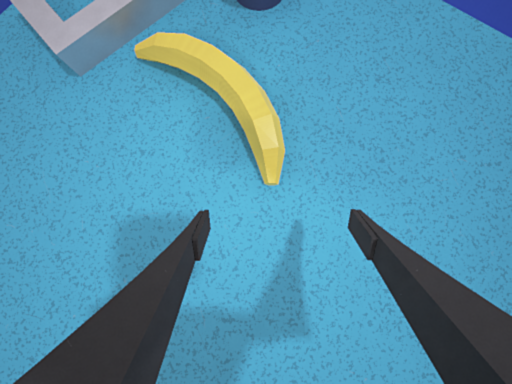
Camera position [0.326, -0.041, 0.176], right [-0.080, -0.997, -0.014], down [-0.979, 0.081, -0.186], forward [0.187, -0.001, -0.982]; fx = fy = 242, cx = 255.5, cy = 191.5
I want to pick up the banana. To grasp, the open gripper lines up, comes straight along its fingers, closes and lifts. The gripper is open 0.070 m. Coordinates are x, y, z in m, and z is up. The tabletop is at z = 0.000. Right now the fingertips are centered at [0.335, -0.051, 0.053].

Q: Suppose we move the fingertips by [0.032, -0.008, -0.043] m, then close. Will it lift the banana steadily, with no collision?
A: No
